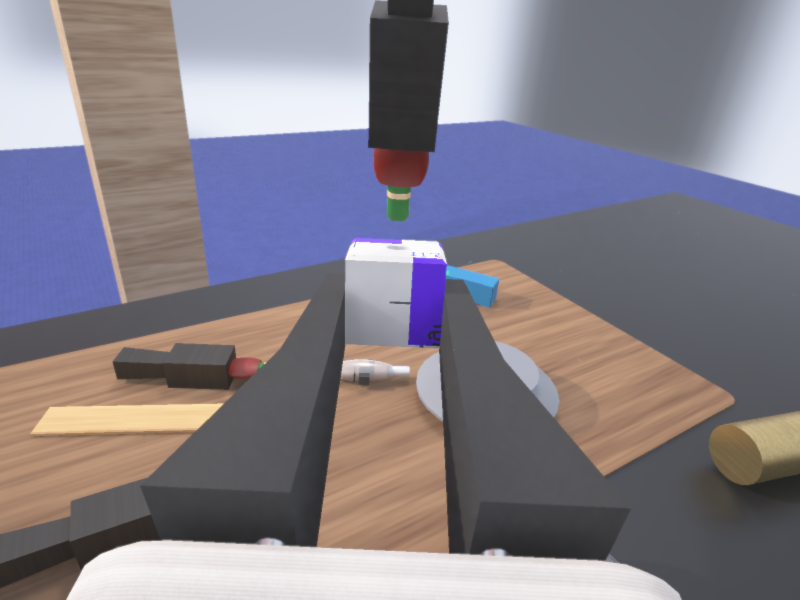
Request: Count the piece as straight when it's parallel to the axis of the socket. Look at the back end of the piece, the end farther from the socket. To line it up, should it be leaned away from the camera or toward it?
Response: Away
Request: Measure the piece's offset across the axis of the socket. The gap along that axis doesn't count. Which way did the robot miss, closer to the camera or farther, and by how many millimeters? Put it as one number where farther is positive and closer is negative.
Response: +8.0 mm
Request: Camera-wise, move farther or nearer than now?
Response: Nearer
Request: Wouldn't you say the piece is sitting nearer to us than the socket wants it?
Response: No
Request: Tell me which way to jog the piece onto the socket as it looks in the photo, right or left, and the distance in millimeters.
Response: Right, 1.0 millimeters
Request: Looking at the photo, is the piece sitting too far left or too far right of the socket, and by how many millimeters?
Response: Too far left, 1.0 mm
